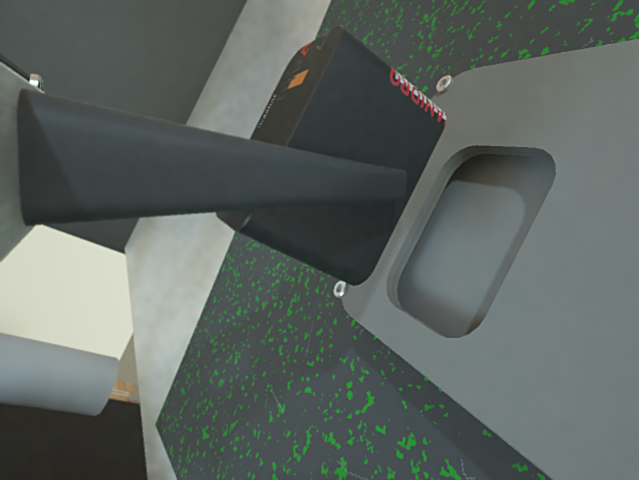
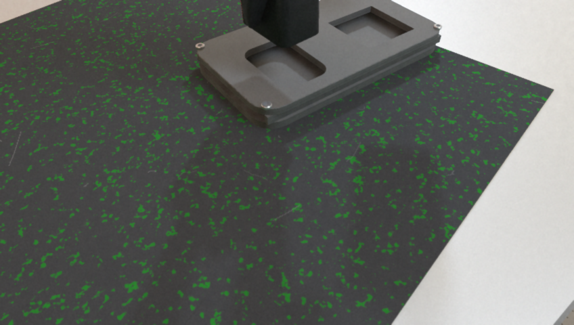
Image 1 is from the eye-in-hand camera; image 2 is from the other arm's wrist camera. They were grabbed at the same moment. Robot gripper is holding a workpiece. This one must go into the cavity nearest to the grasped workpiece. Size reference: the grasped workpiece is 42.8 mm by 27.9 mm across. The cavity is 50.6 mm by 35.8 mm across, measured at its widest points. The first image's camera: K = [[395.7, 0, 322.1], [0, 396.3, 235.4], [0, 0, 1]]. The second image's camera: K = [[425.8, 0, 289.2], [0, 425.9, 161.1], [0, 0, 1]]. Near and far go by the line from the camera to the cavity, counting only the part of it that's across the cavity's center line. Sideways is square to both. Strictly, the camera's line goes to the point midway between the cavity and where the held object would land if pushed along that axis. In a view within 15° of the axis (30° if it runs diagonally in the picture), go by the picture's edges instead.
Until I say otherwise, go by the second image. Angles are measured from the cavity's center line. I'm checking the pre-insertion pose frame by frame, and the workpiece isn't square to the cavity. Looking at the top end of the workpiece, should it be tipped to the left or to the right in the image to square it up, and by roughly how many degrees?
To the right, about 2°

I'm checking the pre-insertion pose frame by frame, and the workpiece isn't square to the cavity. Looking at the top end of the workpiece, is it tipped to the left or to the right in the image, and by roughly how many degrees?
To the left, about 2°

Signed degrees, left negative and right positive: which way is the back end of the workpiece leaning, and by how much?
-2°

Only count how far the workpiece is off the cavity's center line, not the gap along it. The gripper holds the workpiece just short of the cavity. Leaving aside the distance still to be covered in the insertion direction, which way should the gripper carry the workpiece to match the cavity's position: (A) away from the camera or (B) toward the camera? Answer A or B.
A

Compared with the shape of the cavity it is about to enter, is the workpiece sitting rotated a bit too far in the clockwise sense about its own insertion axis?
No

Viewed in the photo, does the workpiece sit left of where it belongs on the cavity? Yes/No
Yes

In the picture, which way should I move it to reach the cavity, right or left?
right
